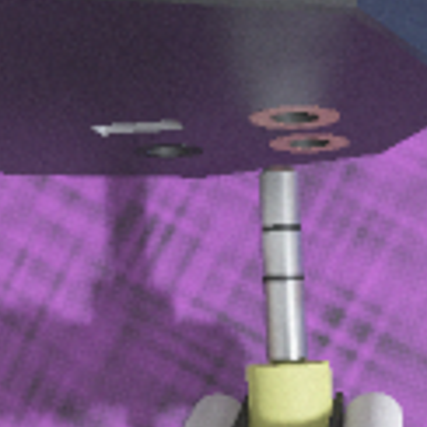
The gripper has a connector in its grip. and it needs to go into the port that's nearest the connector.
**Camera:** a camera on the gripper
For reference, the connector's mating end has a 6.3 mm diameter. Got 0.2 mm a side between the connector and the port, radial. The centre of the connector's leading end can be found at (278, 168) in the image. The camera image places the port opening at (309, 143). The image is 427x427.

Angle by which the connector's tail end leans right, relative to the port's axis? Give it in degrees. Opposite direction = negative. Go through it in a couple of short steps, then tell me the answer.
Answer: Leading end at (278, 168)
30 mm back along its center line: (288, 363)
If it were straight, that would be at (283, 364)
The difference has a component of 4.3 px right
At about 6.59 px/mm, that's 4.3 / 6.59 = 0.7 mm
Its tail end leans asin(0.7 / 30) = 1° that way, so its leading end points left
Answer: 1
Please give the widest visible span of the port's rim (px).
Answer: 44 px
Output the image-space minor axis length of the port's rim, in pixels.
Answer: 9 px
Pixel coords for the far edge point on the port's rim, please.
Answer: (308, 147)
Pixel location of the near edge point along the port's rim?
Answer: (309, 138)
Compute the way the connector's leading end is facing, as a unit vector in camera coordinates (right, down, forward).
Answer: [-0.06, -0.99, 0.09]
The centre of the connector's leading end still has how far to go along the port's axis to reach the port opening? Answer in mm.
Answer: 3.2 mm
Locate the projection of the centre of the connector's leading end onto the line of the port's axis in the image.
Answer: (309, 164)
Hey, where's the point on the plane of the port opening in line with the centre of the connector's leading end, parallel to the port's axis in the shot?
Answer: (277, 147)
